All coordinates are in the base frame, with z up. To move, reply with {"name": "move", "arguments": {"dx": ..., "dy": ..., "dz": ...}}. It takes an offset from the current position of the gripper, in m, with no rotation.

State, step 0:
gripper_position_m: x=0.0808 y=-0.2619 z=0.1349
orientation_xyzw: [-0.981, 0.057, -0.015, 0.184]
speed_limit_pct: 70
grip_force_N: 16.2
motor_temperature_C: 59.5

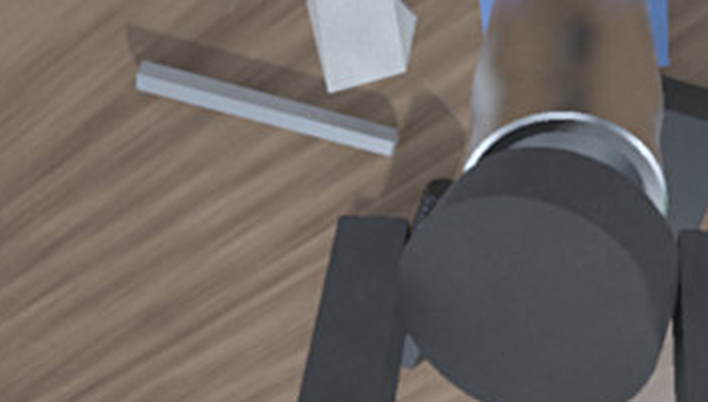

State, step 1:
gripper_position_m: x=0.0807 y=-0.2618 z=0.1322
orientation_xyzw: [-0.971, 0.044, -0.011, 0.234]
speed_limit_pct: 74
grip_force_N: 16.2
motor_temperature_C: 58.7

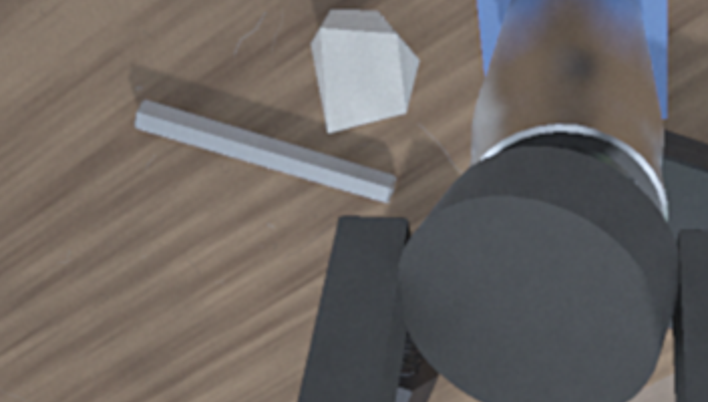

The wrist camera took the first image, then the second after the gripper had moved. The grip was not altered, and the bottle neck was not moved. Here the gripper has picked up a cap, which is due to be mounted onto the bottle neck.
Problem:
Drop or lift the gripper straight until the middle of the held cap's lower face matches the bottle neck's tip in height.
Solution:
{"name": "move", "arguments": {"dx": 0.0000, "dy": 0.0000, "dz": -0.0138}}

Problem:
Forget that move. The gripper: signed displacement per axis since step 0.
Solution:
x=-0.0001 y=0.0001 z=-0.0027

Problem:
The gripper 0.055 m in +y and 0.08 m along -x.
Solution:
{"name": "move", "arguments": {"dx": -0.0800, "dy": 0.0550, "dz": 0.0000}}
